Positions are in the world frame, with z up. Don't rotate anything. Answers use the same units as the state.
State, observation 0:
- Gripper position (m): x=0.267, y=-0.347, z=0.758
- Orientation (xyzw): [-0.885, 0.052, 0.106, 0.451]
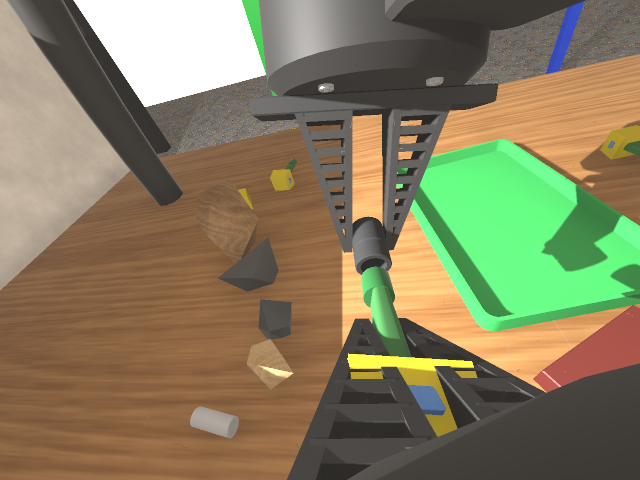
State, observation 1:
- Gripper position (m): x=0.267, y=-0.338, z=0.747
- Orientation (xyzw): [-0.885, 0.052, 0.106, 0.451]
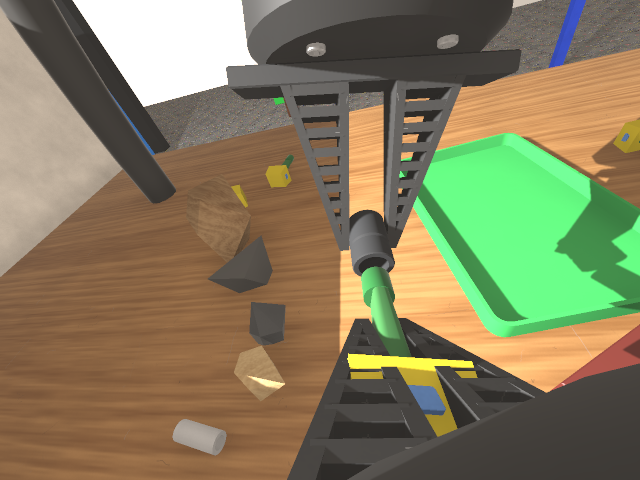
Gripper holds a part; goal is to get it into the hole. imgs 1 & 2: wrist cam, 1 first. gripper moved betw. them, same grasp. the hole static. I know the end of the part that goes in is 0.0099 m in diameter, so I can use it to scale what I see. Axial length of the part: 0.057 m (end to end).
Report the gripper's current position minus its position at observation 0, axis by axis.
x=0.000, y=0.009, z=-0.011
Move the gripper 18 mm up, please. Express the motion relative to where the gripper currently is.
x=0.000, y=0.000, z=0.018
